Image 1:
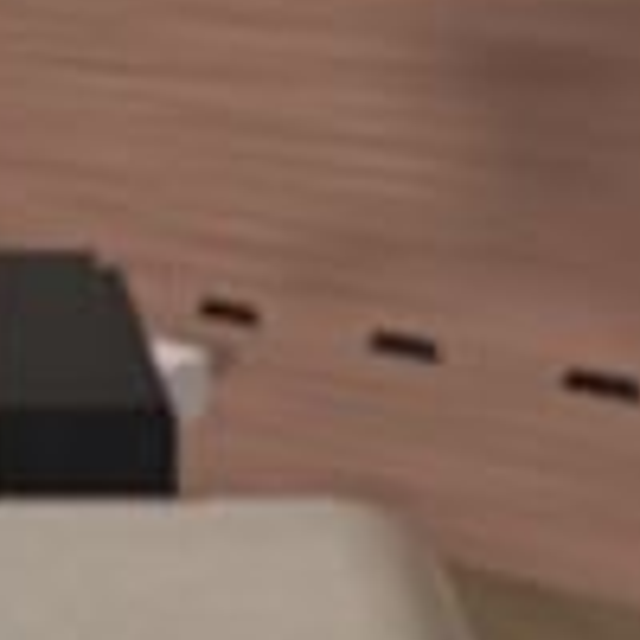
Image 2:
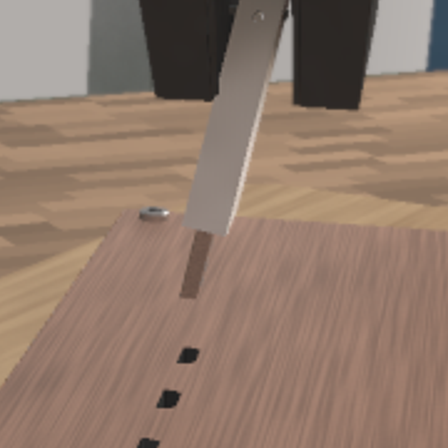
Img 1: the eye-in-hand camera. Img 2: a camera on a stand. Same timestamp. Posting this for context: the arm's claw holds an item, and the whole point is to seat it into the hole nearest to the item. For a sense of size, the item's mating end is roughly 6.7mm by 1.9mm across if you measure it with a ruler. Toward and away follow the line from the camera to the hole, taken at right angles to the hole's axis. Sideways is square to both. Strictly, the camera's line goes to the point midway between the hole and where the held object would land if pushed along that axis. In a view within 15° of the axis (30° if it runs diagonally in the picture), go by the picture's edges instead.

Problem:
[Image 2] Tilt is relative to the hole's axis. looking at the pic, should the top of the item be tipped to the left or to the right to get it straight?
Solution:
left
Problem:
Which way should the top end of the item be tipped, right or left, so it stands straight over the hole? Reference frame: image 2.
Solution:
It should be tipped left.
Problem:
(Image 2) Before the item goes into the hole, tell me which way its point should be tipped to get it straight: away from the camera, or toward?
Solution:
Toward
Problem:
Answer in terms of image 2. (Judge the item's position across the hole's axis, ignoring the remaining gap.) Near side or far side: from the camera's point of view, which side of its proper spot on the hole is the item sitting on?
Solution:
Near side
